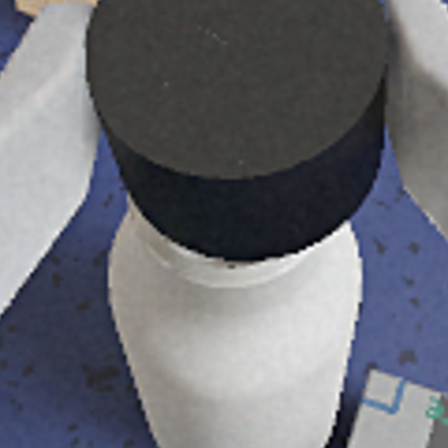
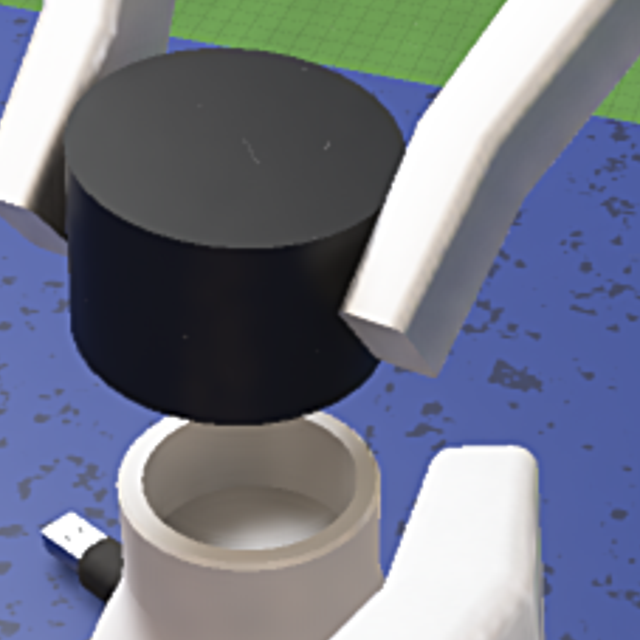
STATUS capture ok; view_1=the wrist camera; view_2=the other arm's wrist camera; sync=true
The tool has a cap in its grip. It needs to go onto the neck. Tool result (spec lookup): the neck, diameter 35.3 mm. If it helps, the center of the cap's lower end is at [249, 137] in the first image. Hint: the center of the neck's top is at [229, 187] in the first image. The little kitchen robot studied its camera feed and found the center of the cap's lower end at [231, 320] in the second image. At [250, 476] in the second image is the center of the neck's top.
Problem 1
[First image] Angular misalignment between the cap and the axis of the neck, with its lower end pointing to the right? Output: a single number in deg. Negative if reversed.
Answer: 4
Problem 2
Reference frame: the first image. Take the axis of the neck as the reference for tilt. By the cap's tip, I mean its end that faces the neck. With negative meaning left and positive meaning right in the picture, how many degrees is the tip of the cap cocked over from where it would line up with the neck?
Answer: 4°
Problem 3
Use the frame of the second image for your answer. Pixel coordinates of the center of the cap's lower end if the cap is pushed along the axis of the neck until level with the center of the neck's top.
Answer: [235, 458]
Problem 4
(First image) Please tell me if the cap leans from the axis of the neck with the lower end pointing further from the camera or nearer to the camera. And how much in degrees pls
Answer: Nearer, 1 deg
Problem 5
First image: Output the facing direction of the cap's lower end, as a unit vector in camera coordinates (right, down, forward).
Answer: [0.10, 0.53, 0.84]
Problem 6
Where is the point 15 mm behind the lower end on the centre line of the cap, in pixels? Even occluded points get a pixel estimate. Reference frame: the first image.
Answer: [241, 88]
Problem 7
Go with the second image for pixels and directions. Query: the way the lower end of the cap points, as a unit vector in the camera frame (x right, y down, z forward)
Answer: [-0.13, 0.70, 0.70]
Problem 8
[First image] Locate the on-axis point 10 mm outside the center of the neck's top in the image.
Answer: [228, 162]
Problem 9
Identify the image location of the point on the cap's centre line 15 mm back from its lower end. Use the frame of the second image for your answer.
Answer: [234, 227]
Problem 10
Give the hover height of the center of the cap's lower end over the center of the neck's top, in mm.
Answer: 23.4 mm
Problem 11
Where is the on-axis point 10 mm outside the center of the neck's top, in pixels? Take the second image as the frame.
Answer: [248, 419]
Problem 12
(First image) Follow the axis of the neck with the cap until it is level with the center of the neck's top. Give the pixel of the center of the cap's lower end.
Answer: [250, 199]
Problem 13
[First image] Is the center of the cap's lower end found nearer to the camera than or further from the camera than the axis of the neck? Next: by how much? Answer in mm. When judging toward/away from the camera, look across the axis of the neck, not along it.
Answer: Nearer, 2.4 mm
